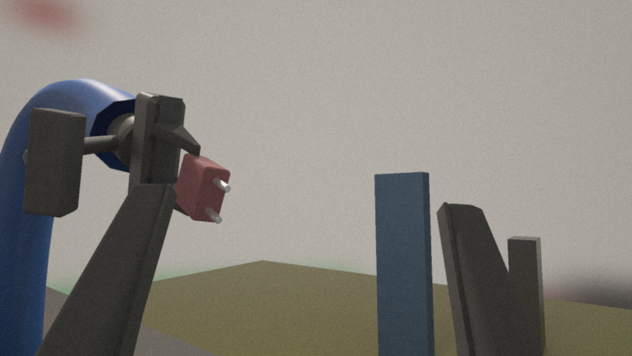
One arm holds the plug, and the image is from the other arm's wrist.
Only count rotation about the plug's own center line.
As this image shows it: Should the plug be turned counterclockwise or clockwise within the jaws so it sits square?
counterclockwise

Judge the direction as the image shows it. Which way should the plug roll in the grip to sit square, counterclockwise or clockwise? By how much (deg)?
8 deg counterclockwise

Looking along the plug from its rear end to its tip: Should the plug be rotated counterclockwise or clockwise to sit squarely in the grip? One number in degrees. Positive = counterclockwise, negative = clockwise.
-8

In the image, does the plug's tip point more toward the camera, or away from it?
toward
